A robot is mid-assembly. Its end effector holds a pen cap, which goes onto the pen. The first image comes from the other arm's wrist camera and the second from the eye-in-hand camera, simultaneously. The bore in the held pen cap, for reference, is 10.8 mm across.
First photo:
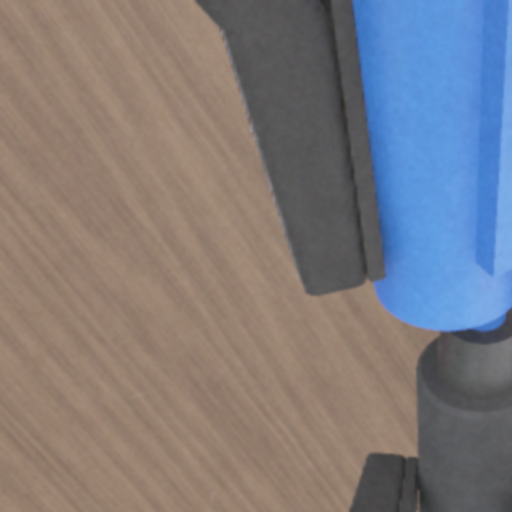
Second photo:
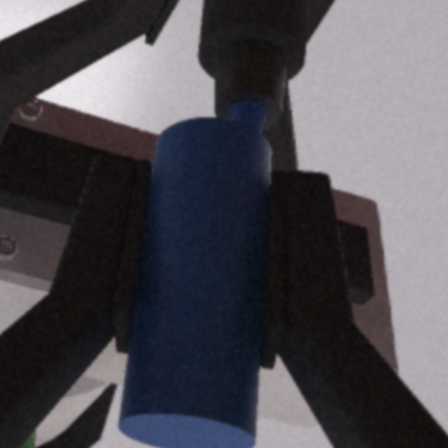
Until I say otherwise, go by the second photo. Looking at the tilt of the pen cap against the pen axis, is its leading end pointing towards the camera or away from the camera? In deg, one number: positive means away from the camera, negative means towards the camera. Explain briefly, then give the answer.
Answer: If it were straight, the pen cap would be seen about 58° from end-on
It's seen about 57° from end-on
Its back end leans 58 - 57 = 1° towards the camera, so its leading end points away from the camera
So: 1
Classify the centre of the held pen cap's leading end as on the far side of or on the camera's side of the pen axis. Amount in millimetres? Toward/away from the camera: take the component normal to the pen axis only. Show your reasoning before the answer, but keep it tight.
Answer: The second photo: leading end at (213, 148), pen at (245, 147)
The first photo: leading end at (448, 281), pen at (485, 274)
Let g be the gap along the axis, d the offset away from the second photo's camera, and s the offset to the right in the second photo
s ≈ -4.0 mm
In the second photo it looks 0.3 mm out along the axis: 0.85 g + 0.53 d + 0.01 s = 0.3
In the first photo it looks -0.9 mm out along the axis: 0.76 g - 0.6 d + 0.27 s = -0.9
Solving: g = 0.3 mm, d = 0.1 mm
So: 0.1 mm to the far side
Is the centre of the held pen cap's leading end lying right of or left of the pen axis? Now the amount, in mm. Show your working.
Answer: Leading end at (213, 148), pen at (245, 147)
Gap along the axis ≈ 0.4 mm
Pushed straight on, it lands at (213, 146)
Its miss has a component of 31.9 px left
Scale that way ≈ 7.92 px/mm
Offset = 31.9 / 7.92 = 4.0 mm
So: 4.0 mm left
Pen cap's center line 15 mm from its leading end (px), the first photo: (447, 139)
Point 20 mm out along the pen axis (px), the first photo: (499, 78)
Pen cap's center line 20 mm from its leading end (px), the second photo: (199, 292)
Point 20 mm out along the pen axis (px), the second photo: (236, 294)
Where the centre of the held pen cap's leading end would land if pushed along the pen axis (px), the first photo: (448, 284)
